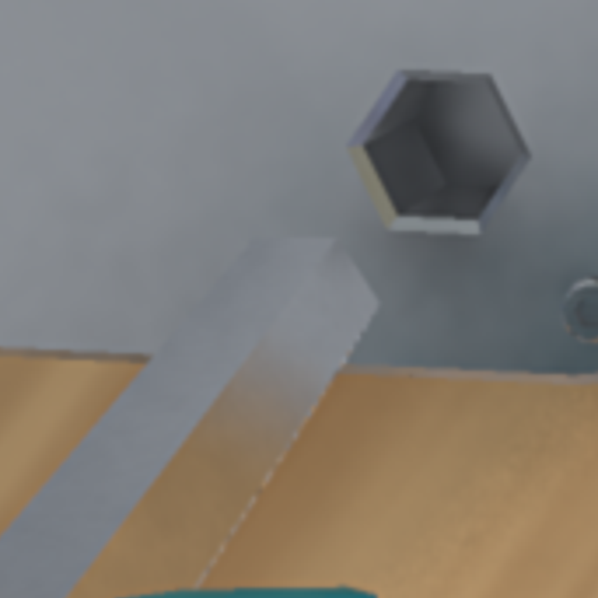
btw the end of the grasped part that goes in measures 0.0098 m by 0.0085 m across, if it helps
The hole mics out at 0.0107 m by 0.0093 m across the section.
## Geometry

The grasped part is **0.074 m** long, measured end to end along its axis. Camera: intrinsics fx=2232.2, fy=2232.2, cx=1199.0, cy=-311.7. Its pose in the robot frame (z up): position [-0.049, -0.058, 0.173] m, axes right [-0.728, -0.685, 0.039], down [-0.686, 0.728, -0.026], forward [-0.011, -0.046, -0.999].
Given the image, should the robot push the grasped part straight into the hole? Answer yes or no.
No. Swing the grasped part's tail end 2.9° left and 9.7° up in the image, pivoting on its tip. Roll it 2.2° clockwise, as seen from its tail end. Move the grasped part 4 mm right and 7 mm up in the image. Then slide it straight in.

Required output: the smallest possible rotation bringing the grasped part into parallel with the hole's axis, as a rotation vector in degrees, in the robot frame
[5, 9, 0]

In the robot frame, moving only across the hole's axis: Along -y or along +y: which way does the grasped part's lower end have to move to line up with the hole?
-y

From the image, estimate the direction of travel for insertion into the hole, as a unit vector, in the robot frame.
[0.00, 0.00, -1.00]
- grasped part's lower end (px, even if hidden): [300, 300]
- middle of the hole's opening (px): [439, 151]
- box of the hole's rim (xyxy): [363, 81, 514, 222]
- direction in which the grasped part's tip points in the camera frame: [-0.09, -0.14, 0.99]
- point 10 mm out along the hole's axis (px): [391, 180]
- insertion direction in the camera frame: [-0.04, 0.03, 1.00]
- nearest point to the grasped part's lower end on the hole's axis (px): [373, 191]
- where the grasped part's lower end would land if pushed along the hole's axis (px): [372, 251]
